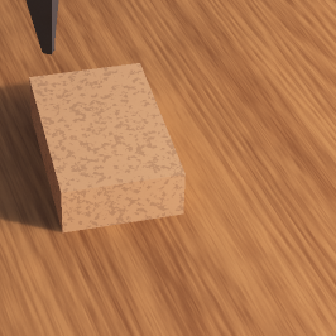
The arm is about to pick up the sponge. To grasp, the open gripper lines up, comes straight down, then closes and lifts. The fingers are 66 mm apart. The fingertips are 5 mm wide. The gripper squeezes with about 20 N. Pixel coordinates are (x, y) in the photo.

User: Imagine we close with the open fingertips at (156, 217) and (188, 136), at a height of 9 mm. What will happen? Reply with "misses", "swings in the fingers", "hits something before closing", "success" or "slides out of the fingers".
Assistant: slides out of the fingers
